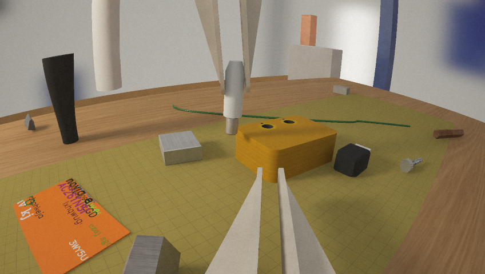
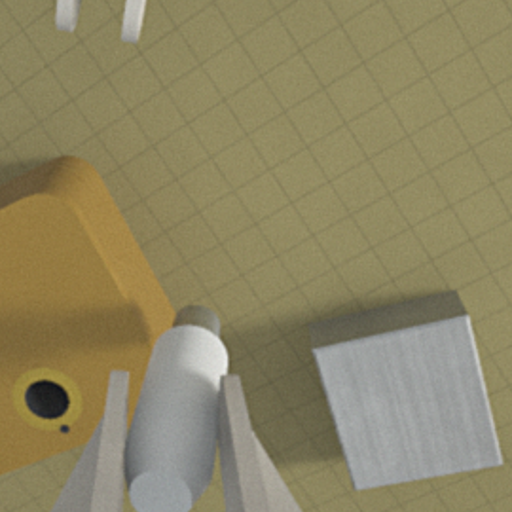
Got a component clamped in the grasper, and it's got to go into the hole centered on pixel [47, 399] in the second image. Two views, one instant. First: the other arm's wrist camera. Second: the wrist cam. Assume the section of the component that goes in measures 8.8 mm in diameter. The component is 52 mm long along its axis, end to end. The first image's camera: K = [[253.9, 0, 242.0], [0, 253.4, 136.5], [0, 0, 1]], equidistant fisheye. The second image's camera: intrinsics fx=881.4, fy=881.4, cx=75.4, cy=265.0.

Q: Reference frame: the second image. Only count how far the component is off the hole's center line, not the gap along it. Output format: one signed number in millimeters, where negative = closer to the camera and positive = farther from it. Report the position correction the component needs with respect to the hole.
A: 27.3
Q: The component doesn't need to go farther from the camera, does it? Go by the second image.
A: Yes, it does.
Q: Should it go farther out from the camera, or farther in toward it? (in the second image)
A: Farther out from the camera, 27.3 mm.
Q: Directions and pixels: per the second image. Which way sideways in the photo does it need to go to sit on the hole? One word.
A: left
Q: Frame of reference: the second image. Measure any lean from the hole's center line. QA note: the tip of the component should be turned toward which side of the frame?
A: Left
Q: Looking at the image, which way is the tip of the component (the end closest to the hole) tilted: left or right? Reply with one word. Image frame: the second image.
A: right
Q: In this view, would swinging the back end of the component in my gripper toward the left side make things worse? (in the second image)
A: Yes
